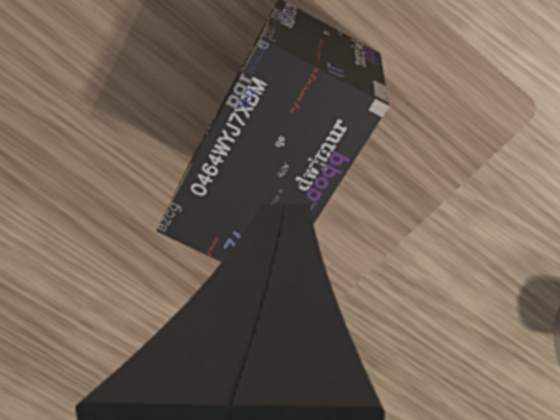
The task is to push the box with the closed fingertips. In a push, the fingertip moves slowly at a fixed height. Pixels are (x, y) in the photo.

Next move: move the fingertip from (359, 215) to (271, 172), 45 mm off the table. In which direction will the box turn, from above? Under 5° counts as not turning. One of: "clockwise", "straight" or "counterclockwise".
clockwise

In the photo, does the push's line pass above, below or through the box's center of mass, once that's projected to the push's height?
Below it

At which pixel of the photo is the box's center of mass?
(276, 135)

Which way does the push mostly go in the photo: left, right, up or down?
left
